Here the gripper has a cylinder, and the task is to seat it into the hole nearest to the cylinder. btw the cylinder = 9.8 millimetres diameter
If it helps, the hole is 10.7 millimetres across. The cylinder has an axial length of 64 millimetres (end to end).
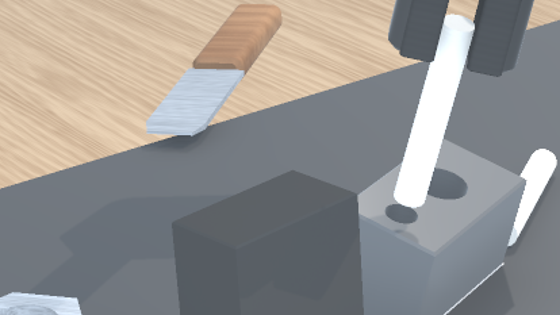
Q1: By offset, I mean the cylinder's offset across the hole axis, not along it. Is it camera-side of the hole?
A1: Yes.
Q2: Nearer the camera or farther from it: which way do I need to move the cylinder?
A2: Farther from it.
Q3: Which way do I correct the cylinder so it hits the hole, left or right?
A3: left
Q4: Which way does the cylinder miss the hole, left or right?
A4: right
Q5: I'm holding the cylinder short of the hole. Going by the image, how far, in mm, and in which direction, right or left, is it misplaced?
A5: 1.1 mm, right
